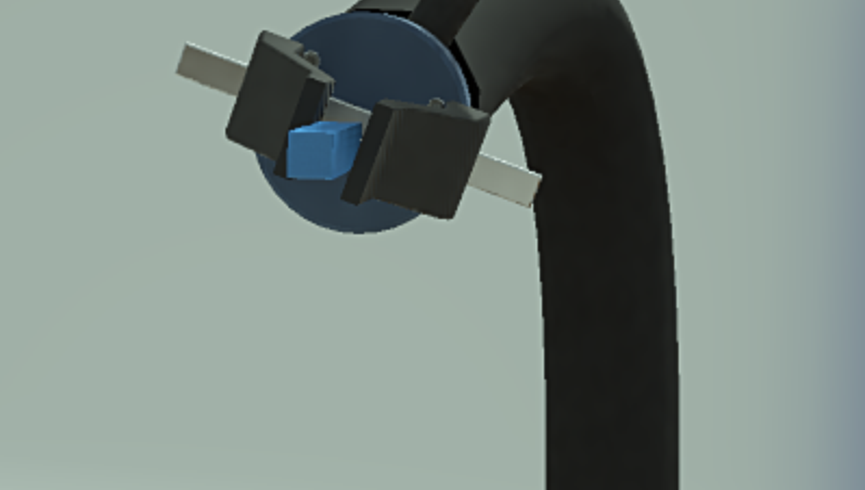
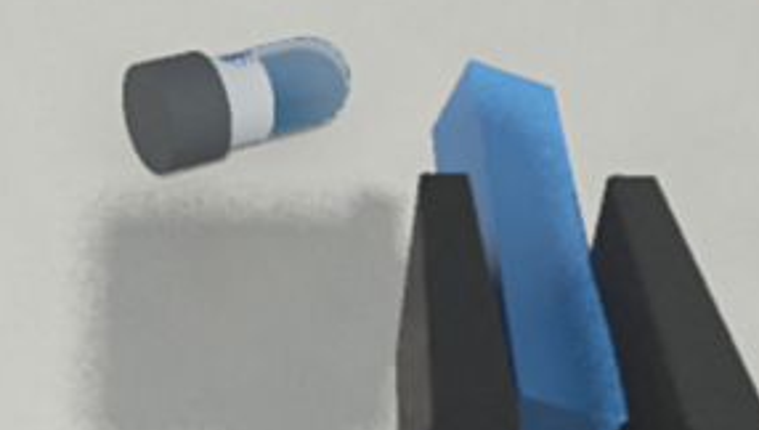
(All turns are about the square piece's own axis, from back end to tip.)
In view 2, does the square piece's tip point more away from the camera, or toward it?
Away
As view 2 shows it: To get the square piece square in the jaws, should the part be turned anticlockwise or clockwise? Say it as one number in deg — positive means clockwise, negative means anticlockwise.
-19
